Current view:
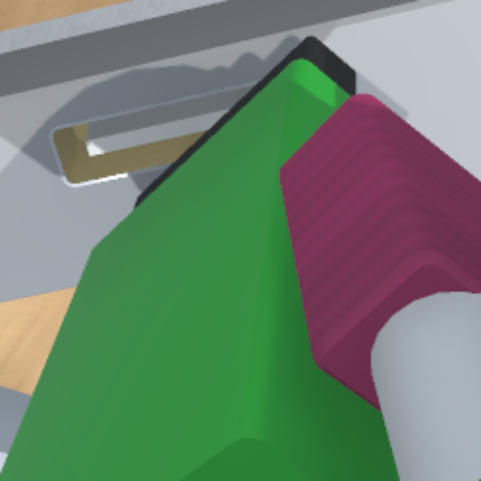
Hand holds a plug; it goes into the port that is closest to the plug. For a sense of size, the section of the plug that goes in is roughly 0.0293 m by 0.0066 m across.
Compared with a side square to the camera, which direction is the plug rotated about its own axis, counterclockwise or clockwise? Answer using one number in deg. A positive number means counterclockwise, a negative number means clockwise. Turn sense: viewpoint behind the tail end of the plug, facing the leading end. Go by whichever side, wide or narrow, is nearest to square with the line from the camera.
-30
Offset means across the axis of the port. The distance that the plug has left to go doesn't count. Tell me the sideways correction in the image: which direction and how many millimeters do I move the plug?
Left, 6 mm
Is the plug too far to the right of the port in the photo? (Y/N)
Y
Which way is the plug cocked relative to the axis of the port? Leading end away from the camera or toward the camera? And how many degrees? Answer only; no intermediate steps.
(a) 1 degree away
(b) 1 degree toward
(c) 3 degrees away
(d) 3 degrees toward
d
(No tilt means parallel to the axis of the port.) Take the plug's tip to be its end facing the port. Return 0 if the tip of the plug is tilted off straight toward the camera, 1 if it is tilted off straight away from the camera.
0
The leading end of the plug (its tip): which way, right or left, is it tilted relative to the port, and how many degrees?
Right, 10°
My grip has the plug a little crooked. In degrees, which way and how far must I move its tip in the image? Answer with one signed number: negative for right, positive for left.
10°
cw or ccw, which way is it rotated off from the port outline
ccw
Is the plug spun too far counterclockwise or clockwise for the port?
Counterclockwise
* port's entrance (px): [187, 129]
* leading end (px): [241, 138]
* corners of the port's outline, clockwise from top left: [50, 130], [311, 71], [324, 129], [68, 185]
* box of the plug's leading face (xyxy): [135, 31, 359, 233]
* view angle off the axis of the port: 29 degrees
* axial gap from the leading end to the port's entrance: 4 mm
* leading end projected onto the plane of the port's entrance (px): [239, 122]
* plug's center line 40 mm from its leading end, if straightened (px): [277, 439]
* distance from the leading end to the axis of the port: 6 mm
